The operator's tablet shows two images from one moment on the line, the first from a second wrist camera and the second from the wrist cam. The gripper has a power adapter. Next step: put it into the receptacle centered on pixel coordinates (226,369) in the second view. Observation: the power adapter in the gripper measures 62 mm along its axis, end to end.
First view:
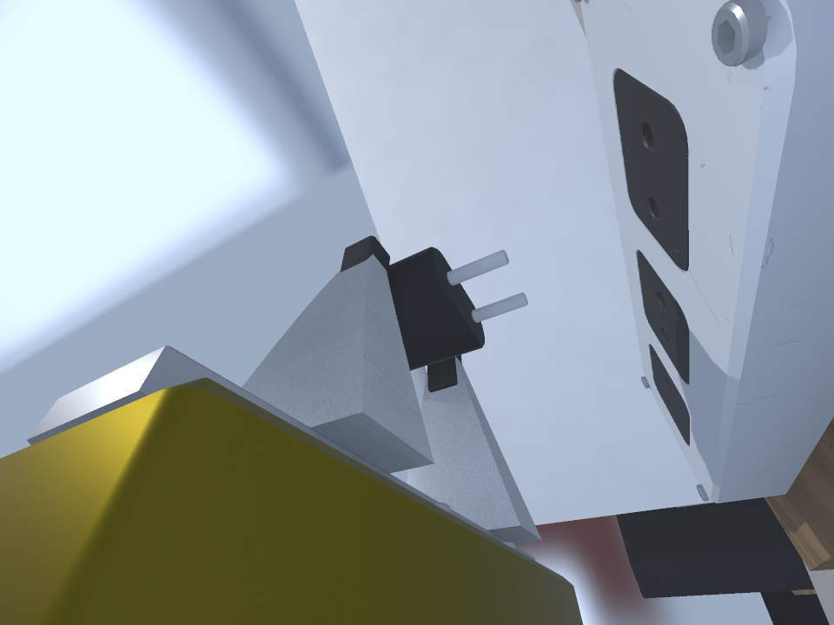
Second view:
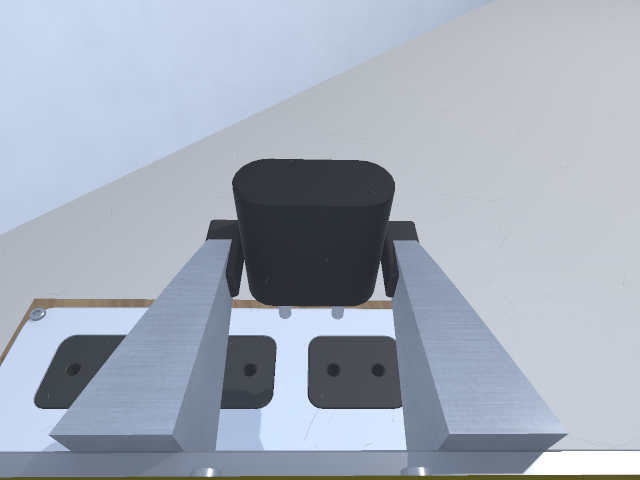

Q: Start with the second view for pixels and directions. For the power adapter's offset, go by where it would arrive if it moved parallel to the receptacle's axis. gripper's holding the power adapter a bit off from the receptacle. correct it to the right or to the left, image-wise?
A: to the left
